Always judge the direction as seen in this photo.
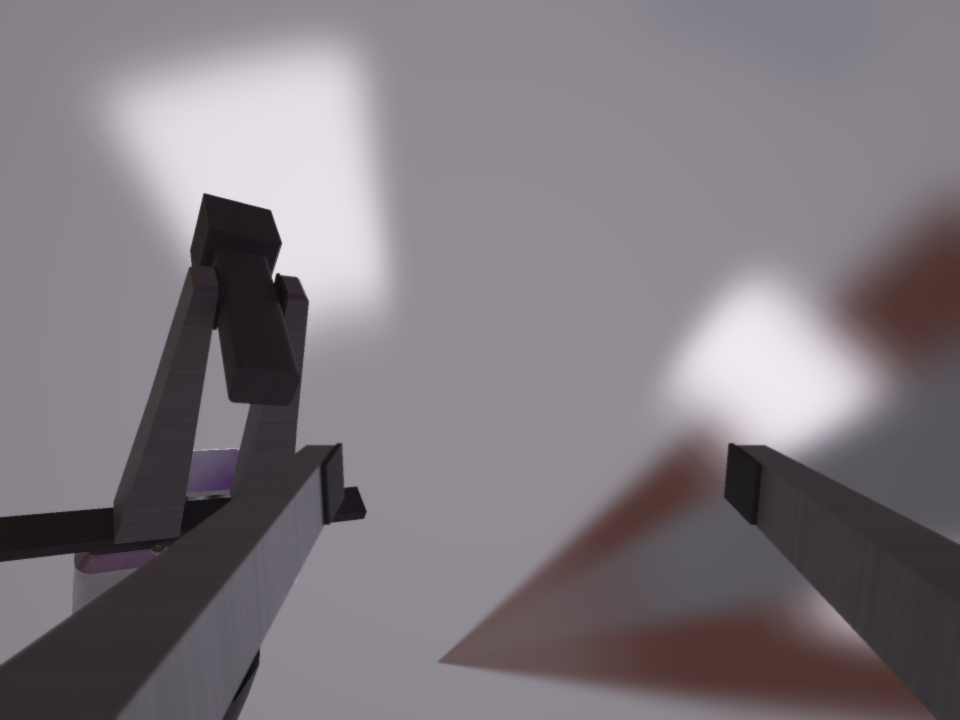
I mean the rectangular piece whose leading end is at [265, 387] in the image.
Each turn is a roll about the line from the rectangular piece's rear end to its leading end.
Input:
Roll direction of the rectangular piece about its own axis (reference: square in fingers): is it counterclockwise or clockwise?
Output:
clockwise
